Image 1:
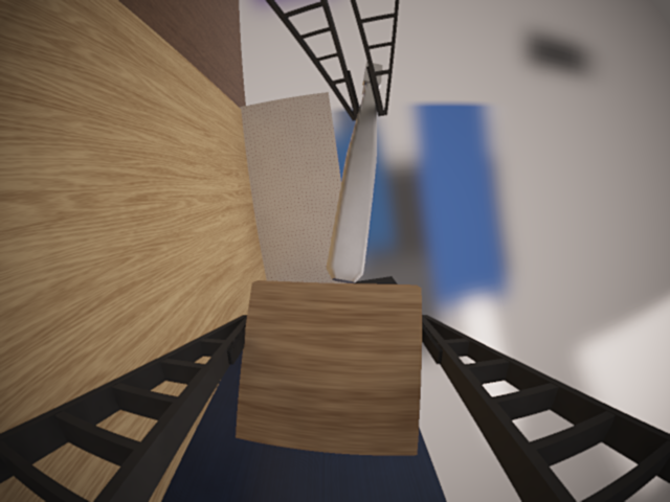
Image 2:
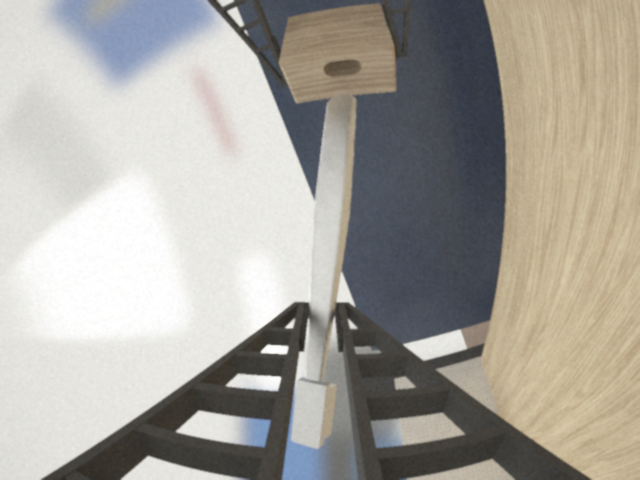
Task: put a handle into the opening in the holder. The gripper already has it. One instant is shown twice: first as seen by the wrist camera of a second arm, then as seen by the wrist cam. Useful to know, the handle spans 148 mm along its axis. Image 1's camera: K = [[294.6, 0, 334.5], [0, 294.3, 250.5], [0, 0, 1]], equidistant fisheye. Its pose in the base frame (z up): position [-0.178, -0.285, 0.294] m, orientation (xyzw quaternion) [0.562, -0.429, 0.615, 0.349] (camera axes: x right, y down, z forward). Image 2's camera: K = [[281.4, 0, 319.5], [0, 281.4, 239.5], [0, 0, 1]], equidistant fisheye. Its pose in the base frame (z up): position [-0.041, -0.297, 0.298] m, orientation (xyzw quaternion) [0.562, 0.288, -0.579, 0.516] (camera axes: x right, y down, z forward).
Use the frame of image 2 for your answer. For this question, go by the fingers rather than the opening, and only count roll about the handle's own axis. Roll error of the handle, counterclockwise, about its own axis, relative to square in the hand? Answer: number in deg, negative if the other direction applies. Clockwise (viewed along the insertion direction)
+24

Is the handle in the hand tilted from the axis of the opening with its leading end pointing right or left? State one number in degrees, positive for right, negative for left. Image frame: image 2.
+5

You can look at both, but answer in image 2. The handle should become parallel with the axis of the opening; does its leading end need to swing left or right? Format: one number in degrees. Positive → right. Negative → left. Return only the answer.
-5

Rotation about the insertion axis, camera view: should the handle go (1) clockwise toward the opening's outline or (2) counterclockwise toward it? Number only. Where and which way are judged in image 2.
1

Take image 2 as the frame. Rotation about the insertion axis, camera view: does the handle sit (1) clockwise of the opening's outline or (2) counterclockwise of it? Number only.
2

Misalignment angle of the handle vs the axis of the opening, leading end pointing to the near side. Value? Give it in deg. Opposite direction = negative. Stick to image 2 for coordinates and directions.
+1

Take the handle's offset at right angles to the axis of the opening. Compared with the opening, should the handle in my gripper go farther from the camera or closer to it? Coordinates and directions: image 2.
It should go closer to the camera.

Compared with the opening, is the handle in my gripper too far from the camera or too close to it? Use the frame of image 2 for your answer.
It's too far from the camera.
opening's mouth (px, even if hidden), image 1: (331,289)
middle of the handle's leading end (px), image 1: (343,281)
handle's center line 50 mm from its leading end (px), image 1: (358,175)
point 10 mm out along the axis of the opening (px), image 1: (333,261)
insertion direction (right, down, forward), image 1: [-0.06, 0.92, -0.39]
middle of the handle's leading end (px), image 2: (342,96)
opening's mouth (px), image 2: (342,68)
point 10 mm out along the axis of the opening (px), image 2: (343,81)
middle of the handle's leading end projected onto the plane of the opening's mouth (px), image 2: (341,87)
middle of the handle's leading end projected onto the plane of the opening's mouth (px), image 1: (342,298)
